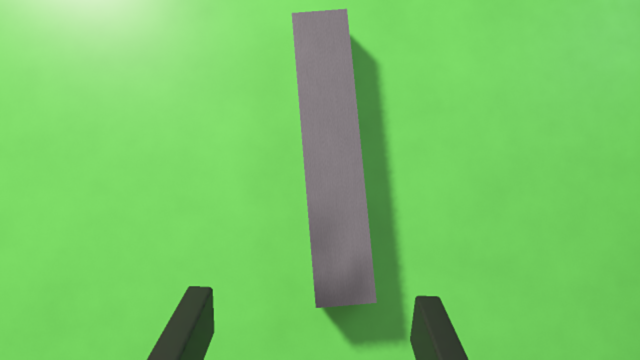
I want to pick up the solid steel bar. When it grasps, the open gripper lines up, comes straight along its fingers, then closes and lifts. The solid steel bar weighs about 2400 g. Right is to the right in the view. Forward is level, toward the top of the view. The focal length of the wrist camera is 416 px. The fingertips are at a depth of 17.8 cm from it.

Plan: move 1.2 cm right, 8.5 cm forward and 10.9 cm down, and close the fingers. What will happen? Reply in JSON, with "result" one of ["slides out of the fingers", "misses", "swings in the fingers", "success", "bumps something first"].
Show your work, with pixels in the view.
Open fingertips: (272, 159) and (391, 164)
Their height above the table: 3.9 cm
Way in: clear.
Between the pads: nothing. They close 0.3 cm short of it.
Answer: {"result": "misses"}
